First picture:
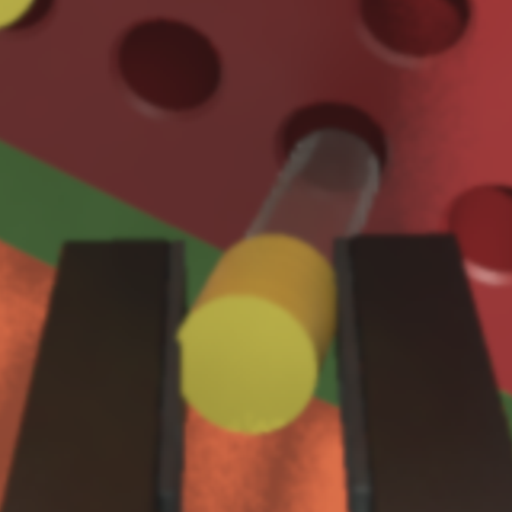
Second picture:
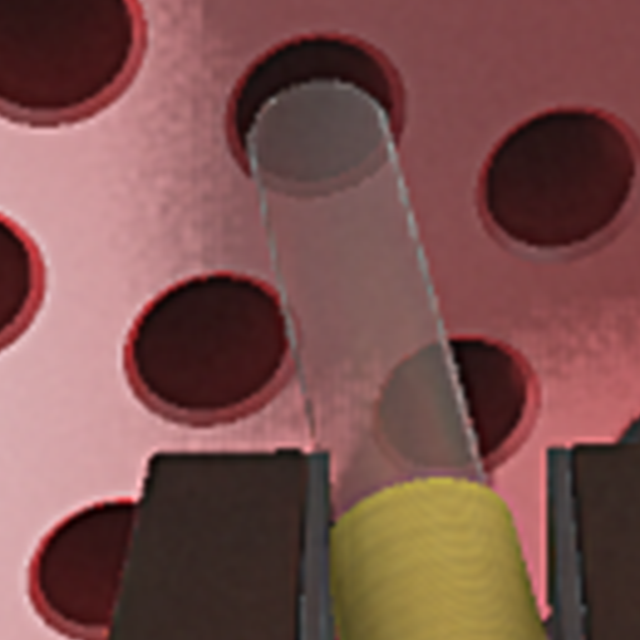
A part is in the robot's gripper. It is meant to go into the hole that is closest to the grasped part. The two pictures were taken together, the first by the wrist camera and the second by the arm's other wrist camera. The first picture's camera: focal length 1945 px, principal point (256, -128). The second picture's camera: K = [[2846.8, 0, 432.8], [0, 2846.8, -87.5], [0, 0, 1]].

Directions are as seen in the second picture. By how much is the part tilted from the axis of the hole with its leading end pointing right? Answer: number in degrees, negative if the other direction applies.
6
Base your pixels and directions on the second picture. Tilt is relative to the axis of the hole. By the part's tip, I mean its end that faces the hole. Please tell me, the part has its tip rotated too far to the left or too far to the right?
Too far to the right.
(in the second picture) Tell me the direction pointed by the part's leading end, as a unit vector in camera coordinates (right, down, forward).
[-0.20, -0.64, 0.74]
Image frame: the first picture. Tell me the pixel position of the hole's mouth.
(333, 152)
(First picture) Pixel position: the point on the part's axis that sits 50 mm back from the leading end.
(246, 361)
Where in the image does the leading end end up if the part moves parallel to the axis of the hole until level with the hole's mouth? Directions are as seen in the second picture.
(307, 110)
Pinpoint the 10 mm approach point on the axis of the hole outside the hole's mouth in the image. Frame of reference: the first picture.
(316, 206)
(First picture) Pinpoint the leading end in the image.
(334, 171)
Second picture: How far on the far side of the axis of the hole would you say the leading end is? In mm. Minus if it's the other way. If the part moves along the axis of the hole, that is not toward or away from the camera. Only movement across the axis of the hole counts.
-1
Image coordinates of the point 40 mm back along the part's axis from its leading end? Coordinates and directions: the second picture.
(430, 591)
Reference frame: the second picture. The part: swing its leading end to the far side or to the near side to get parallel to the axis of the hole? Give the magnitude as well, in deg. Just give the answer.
Far side, 15°
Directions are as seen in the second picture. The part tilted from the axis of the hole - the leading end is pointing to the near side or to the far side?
Near side
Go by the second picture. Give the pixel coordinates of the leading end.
(315, 127)
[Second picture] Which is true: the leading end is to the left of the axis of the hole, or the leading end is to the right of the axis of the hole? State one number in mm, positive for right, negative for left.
0
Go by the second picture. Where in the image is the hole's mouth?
(316, 116)
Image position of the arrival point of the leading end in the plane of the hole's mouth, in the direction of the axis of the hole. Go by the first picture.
(339, 157)
